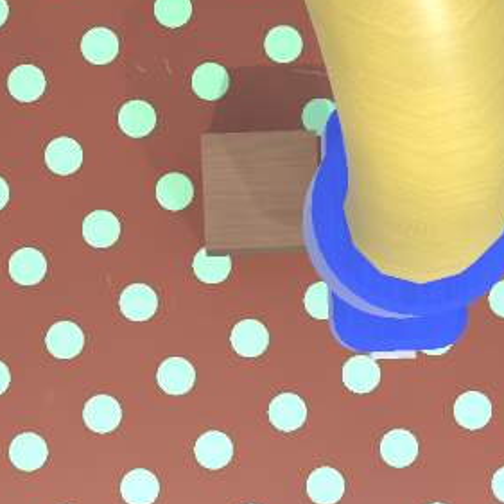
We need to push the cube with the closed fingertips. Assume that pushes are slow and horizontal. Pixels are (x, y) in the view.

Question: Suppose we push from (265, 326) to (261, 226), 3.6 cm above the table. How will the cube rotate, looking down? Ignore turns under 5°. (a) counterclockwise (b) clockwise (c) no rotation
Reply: c
